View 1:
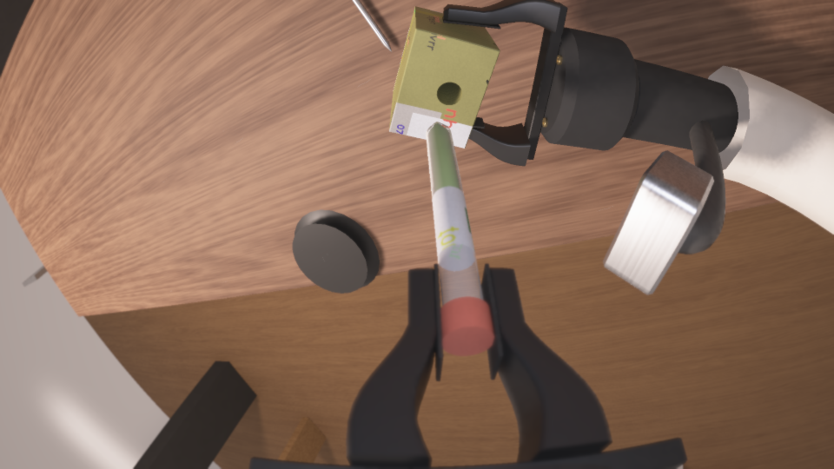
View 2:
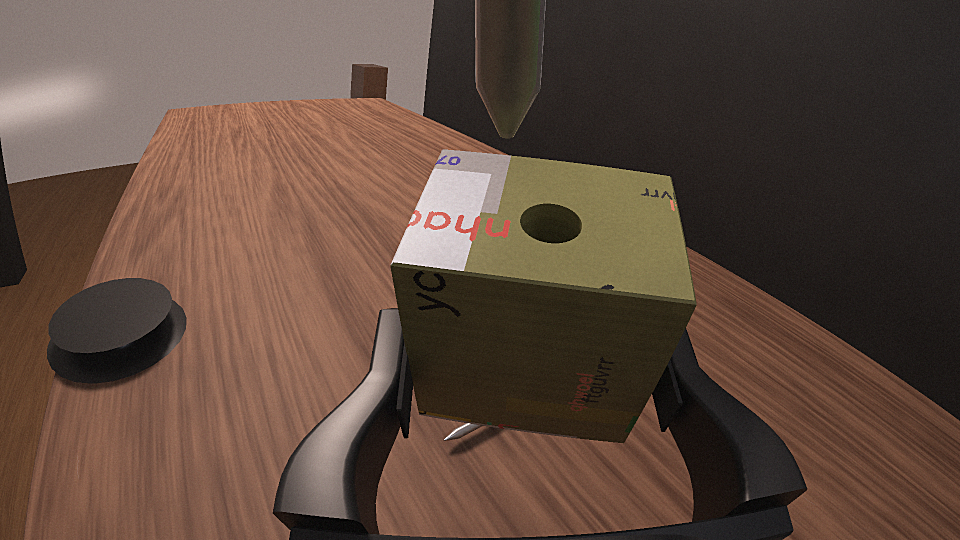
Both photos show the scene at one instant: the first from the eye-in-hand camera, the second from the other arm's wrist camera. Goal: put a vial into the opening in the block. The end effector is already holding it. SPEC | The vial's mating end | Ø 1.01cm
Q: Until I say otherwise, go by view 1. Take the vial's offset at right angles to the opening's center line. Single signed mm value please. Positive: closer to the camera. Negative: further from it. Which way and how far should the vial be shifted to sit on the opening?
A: 6.7
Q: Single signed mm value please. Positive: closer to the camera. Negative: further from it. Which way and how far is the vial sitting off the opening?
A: -6.7
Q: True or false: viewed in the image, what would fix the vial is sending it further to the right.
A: True
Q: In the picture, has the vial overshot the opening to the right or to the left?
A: It has overshot to the left.
